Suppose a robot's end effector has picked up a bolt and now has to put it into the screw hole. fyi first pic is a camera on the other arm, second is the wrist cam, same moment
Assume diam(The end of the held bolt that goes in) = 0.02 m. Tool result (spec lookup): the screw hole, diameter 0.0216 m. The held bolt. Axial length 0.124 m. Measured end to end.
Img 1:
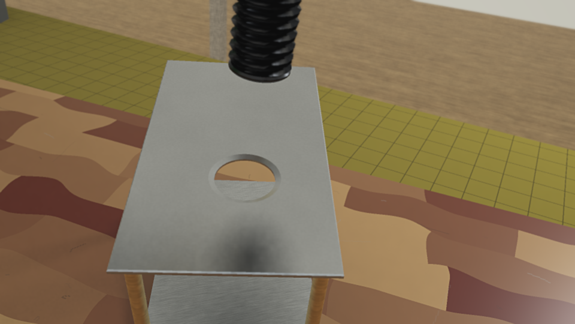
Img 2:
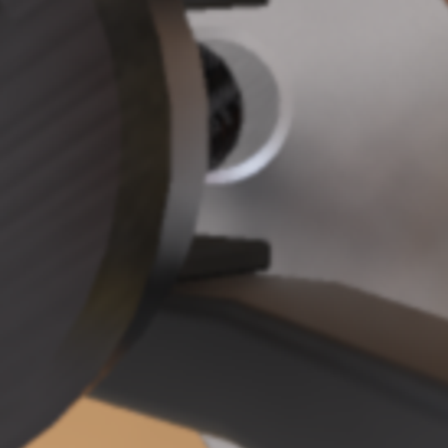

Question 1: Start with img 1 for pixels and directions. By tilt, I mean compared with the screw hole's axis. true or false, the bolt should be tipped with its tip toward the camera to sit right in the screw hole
false
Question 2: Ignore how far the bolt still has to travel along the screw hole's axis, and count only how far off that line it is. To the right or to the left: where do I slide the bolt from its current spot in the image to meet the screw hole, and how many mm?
To the left, 3.4 mm
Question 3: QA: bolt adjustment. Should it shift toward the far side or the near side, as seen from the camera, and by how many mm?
Near side, 4.0 mm
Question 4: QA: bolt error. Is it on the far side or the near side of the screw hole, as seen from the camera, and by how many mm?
Far side, 4.0 mm
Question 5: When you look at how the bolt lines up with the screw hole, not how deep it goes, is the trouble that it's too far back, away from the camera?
Yes
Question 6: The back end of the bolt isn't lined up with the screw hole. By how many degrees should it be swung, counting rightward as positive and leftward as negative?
-4°
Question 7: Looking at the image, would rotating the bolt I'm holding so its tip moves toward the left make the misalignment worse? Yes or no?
Yes
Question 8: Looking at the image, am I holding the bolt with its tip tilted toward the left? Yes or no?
Yes
